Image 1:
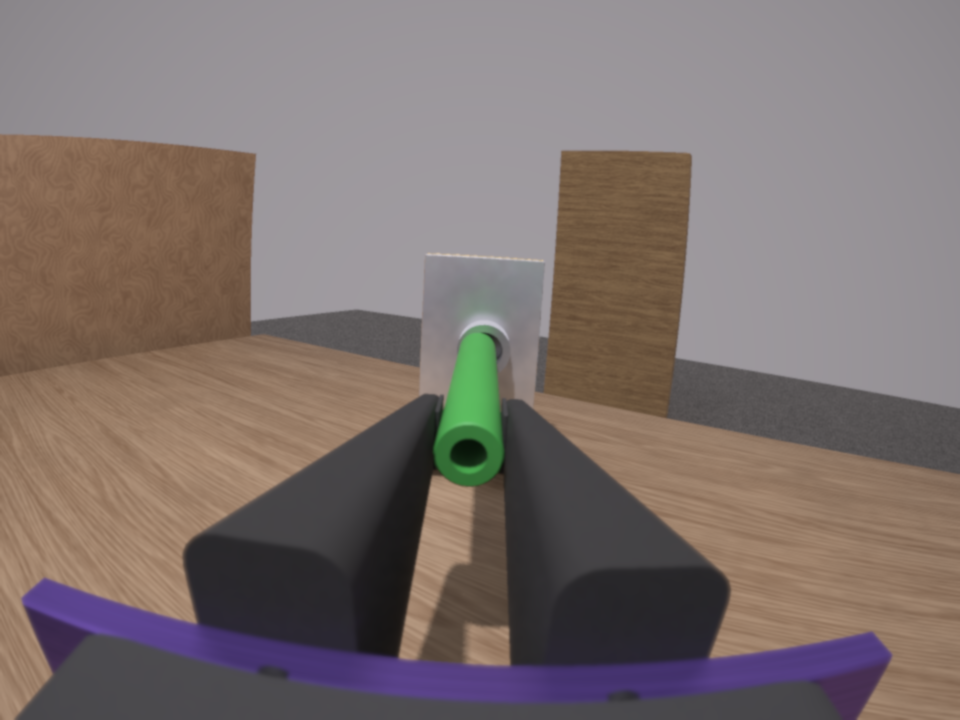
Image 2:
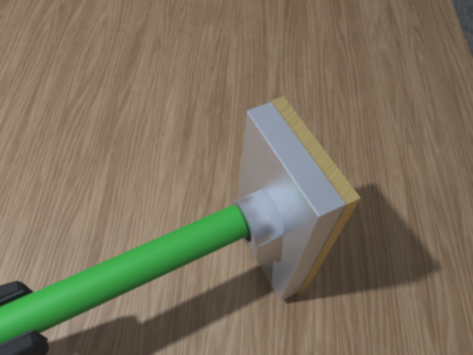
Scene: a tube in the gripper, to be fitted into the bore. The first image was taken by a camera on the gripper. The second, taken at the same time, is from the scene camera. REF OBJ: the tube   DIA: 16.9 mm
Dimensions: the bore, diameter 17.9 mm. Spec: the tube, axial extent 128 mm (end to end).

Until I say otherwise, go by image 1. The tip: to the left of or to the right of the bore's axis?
left
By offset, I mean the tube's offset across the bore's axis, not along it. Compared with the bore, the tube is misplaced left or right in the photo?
Left
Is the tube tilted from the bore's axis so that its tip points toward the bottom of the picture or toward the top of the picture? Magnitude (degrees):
0°
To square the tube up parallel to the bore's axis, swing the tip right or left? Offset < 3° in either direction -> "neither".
neither
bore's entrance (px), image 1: (483, 351)
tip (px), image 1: (477, 350)
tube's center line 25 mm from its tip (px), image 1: (476, 362)
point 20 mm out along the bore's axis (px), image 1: (483, 360)
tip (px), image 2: (239, 220)
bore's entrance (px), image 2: (242, 225)
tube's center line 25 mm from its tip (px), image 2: (192, 241)
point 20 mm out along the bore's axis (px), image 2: (205, 242)
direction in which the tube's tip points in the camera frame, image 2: [0.88, -0.37, 0.28]
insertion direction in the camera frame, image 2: [0.89, -0.36, 0.28]
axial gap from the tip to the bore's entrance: 0.2 mm
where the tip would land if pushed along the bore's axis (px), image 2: (239, 220)
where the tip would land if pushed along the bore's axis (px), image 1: (477, 350)
